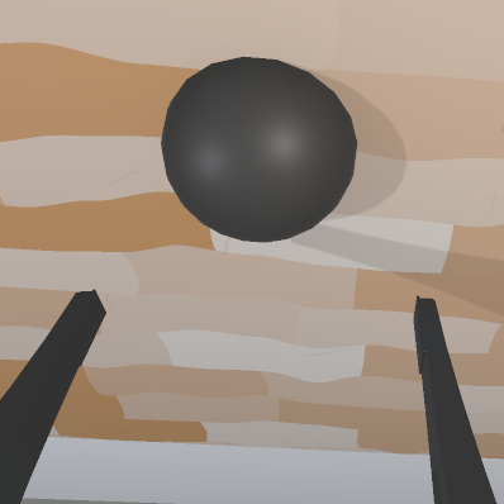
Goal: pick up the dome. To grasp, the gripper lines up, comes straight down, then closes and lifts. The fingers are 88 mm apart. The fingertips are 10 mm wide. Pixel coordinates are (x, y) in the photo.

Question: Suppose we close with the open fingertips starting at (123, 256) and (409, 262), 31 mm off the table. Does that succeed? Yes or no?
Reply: No
